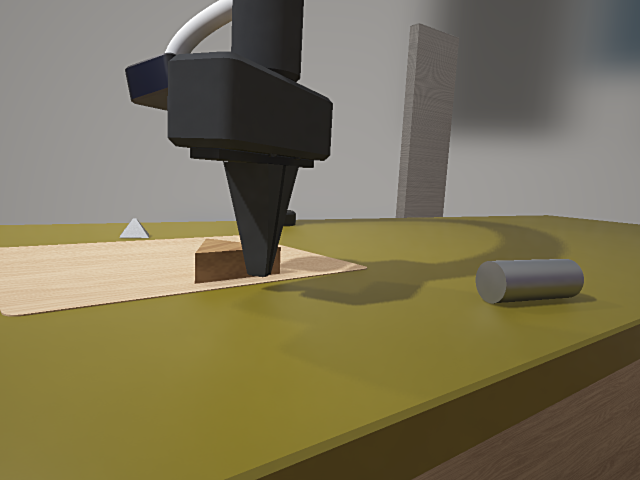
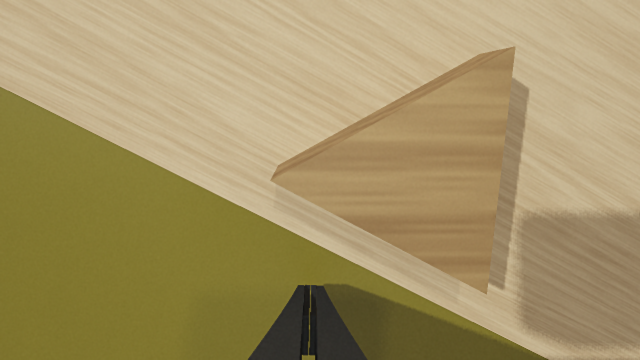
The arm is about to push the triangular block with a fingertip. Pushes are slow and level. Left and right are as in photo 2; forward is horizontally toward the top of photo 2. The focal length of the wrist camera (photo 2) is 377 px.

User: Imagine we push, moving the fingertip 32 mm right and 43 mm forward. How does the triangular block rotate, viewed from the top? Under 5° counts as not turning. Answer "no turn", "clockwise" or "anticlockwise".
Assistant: no turn

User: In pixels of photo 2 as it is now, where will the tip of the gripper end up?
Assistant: (416, 172)

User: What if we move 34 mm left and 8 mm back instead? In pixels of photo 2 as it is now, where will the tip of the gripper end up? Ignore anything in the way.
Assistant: (208, 323)
